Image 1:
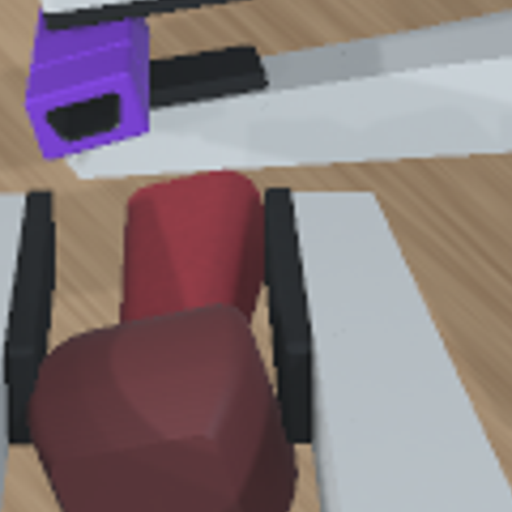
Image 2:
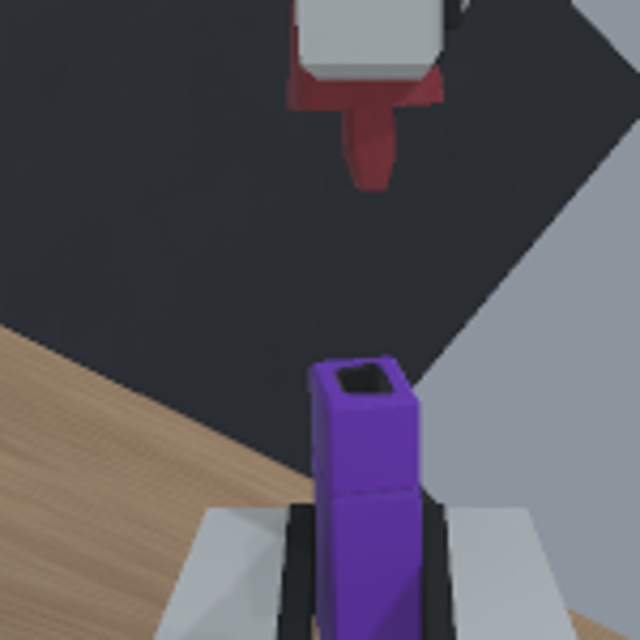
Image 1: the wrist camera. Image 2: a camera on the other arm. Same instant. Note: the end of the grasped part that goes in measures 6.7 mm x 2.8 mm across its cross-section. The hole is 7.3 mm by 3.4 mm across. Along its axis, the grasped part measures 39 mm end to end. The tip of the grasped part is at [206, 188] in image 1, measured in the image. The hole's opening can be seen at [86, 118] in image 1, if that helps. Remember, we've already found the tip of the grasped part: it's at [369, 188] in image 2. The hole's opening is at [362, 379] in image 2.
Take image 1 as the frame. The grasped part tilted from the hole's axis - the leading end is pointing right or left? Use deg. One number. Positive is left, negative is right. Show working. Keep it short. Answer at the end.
Leading end at [206, 188]
30 mm back along its center line: [166, 419]
If it were straight, that would be at [217, 401]
The difference has a component of 50.9 px left
At about 13.96 px/mm, that's 50.9 / 13.96 = 3.6 mm
Its back end leans asin(3.6 / 30) = 7° that way, so its leading end points right
=> -7
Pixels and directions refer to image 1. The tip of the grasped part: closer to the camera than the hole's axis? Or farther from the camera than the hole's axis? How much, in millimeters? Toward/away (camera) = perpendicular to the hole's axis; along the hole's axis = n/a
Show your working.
Image 1: leading end at [206, 188], hole at [86, 118]
Image 2: leading end at [369, 188], hole at [362, 379]
Let g be the gap along the axis, d the offset away from image 1's camera, and s the offset to the right in image 1
s ≈ 11.3 mm
In image 1 it looks 5.2 mm out along the axis: 0.46 g + 0.89 d - 0.06 s = 5.2
In image 2 it looks 13.2 mm out along the axis: 0.95 g + 0.05 d - 0.32 s = 13.2
Solving: g = 17.8 mm, d = -2.6 mm
=> 2.6 mm closer
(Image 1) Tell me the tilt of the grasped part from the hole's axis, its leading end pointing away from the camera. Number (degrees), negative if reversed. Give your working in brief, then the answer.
Leading end at [206, 188]
30 mm back along its center line: [166, 419]
If it were straight, that would be at [217, 401]
The difference has a component of 21.5 px farther from the camera
At about 11.95 px/mm, that's 21.5 / 11.95 = 1.8 mm
Its back end leans asin(1.8 / 30) = 3° that way, so its leading end points closer to the camera
=> -3
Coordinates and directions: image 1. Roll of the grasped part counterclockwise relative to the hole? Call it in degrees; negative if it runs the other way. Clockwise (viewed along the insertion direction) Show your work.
Across its leading end, its midline runs from [186, 193] to [226, 184]
Matched to the hole, that would run from [186, 192] to [226, 184]
So it's rolled about 1° counterclockwise
=> +1
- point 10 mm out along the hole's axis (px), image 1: [82, 168]
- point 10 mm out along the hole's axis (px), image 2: [360, 255]
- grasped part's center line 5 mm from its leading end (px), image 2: [365, 116]
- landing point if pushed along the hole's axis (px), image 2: [374, 432]
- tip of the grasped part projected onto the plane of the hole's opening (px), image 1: [201, 96]
